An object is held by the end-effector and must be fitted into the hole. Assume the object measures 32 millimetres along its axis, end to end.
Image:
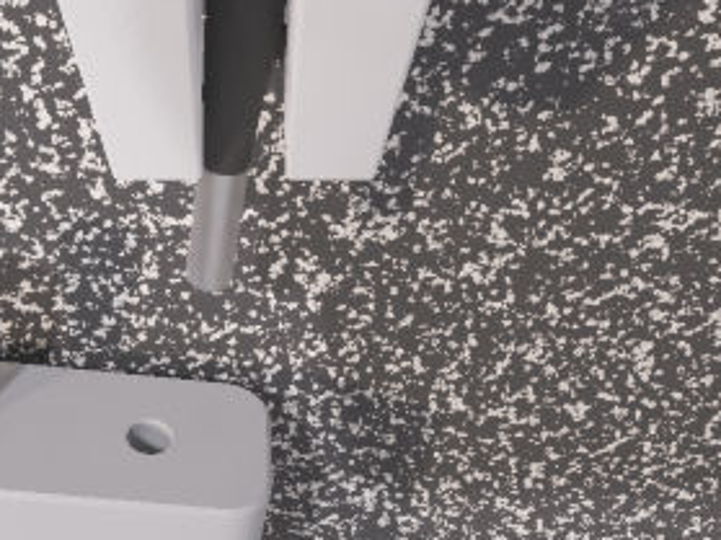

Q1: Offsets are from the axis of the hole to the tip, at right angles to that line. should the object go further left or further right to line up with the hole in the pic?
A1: further left
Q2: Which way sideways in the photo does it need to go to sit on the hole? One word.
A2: left
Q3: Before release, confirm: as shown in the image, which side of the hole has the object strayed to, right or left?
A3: Right
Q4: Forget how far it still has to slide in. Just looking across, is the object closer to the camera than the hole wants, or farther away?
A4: closer
